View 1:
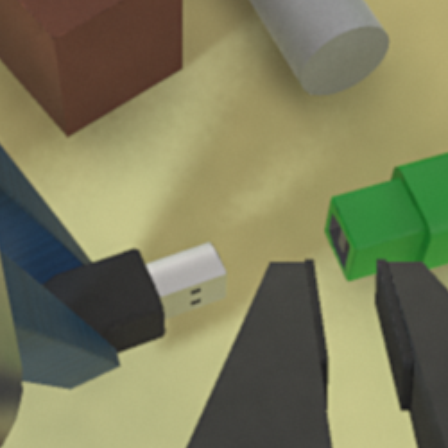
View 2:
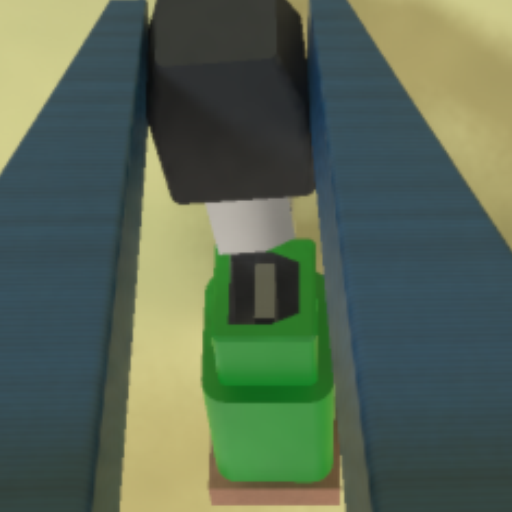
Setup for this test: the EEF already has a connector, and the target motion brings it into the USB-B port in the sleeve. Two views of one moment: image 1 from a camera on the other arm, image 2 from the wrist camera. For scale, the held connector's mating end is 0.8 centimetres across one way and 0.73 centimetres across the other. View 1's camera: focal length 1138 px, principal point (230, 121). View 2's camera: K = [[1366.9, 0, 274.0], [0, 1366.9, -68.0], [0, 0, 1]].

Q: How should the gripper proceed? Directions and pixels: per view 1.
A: Swing the connector's rear end 3° toward the top of the picture, pivoting on its tip. Turn it 2° clockwise, as seen from its rear end. Shift the connector 1.2 mm toward the bottom of the picture and 2.3 mm away from the viewer. Then guide it straight in.
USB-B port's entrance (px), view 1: (338, 240)
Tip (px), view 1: (219, 267)
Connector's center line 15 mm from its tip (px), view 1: (134, 297)
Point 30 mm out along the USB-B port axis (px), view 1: (174, 288)
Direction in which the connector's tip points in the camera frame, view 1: [0.92, -0.29, 0.25]
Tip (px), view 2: (256, 214)
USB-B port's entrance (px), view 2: (264, 287)
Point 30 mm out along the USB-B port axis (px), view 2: (253, 150)
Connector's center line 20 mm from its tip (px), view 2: (233, 105)
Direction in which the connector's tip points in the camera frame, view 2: [0.09, 0.63, 0.77]
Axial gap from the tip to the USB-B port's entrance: 22.0 mm
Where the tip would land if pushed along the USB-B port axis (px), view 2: (264, 309)
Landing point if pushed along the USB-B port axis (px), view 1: (340, 232)
